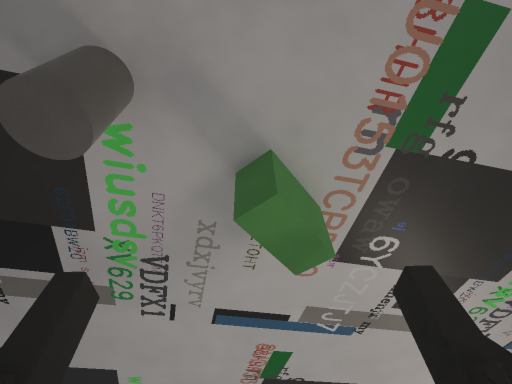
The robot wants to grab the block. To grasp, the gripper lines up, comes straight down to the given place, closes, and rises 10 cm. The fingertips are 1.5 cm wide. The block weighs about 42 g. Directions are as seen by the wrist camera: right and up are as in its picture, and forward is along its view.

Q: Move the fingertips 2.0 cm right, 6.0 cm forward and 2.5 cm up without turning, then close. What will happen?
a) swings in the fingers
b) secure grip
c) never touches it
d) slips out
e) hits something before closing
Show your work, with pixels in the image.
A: Open fingertips: (191, 204) and (380, 202)
Their height above the table: 0.9 cm
Way in: clear.
The fingers overlap it by 2.9 cm from their tips.
Width at the pads: 4.0 cm
Once gripped, the pads press on it head-on.
Weight: about 42 g
Center of mass: (283, 212), 0.2 cm horizontally from the middle of where it's gripped
The pads can hold that.
Answer: b

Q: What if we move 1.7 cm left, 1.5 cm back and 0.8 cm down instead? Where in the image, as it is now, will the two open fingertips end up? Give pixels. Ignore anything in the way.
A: (4, 329) and (365, 320)
